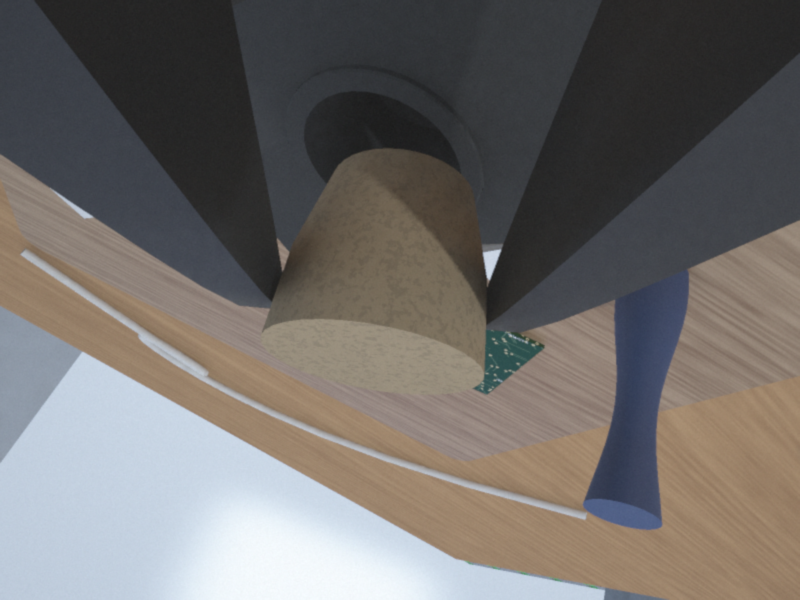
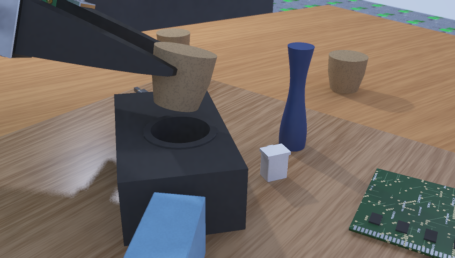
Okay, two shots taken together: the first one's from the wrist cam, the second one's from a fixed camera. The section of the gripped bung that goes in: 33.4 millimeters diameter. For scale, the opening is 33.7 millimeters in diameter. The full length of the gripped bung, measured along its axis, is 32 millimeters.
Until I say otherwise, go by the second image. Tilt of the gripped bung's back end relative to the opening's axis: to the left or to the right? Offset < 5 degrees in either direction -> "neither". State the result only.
right

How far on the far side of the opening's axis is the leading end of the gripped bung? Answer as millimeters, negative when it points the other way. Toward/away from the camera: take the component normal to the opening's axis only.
9.9

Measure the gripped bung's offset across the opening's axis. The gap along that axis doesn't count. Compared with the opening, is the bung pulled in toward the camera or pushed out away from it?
Pushed out

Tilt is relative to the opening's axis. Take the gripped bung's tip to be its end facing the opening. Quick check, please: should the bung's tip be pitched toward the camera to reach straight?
No

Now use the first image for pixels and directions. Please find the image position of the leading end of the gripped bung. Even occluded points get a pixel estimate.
(402, 194)

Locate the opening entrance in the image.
(380, 163)

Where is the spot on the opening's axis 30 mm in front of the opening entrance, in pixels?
(320, 279)

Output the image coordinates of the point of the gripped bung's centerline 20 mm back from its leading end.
(384, 294)

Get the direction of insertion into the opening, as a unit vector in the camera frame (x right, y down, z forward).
[0.33, -0.79, 0.51]

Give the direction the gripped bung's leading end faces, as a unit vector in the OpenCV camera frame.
[0.15, -0.90, 0.40]

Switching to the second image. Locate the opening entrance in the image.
(180, 129)

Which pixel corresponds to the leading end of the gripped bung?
(176, 104)

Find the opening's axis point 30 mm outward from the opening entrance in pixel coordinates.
(178, 79)

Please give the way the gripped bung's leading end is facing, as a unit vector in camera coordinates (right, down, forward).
[-0.21, 0.93, 0.31]

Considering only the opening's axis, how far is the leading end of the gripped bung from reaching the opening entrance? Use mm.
11.1 mm

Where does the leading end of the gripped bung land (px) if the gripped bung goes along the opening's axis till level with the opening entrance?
(176, 121)

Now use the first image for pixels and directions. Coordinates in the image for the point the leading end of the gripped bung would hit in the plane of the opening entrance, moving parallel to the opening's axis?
(422, 154)

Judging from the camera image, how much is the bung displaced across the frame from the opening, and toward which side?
6.4 mm toward the right

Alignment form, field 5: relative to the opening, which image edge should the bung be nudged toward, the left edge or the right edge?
Left edge
